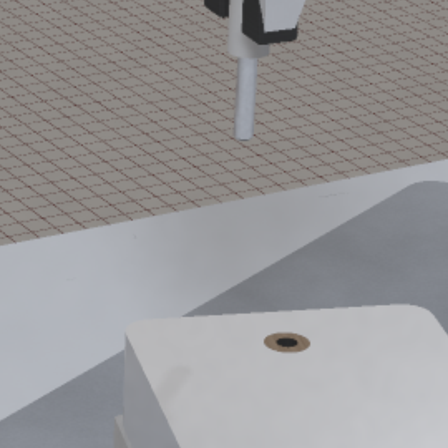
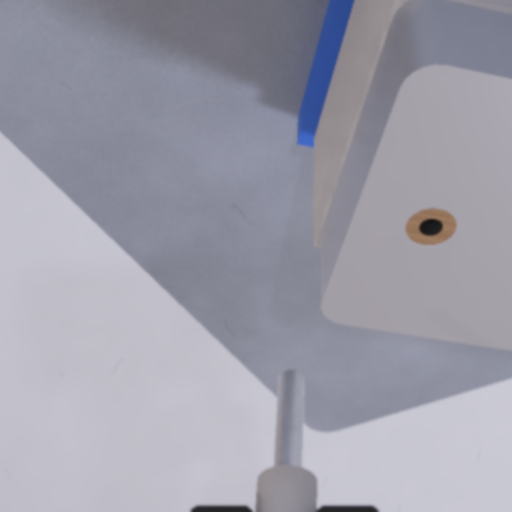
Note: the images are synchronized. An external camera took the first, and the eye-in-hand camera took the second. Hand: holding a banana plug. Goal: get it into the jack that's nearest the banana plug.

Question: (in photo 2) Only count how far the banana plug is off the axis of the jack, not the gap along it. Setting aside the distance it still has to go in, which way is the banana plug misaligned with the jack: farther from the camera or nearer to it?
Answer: Nearer

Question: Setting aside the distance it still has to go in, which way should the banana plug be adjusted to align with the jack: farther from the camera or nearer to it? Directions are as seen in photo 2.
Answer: Farther

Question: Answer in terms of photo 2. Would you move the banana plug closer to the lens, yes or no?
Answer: No

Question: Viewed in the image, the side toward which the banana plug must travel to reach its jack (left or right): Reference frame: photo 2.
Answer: Right

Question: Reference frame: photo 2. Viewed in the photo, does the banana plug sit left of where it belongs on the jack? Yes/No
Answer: Yes

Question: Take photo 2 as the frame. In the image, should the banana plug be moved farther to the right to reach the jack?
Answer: Yes
